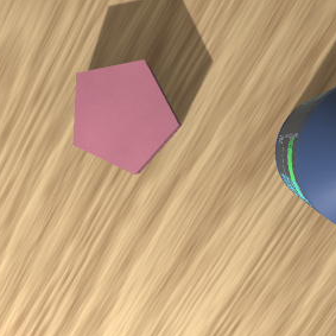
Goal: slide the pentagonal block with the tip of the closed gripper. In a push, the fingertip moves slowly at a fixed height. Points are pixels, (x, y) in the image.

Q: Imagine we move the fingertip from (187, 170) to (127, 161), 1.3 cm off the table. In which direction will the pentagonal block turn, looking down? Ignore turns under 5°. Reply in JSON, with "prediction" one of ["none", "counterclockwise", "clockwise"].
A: {"prediction": "clockwise"}
